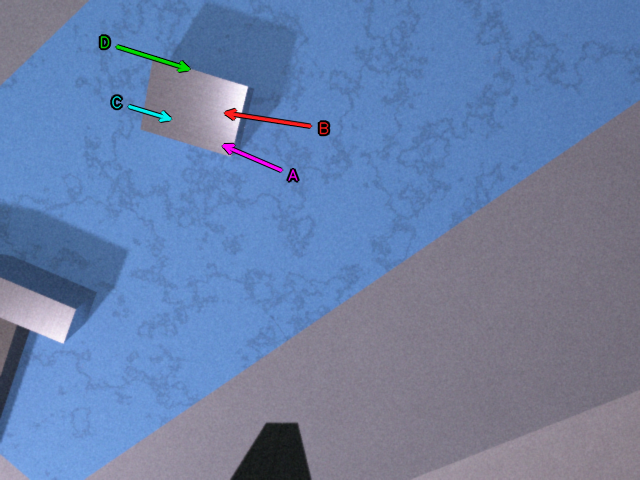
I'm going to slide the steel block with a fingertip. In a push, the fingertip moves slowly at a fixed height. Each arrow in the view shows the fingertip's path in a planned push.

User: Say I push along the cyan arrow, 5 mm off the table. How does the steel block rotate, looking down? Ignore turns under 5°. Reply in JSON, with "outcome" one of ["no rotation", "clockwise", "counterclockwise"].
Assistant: {"outcome": "counterclockwise"}
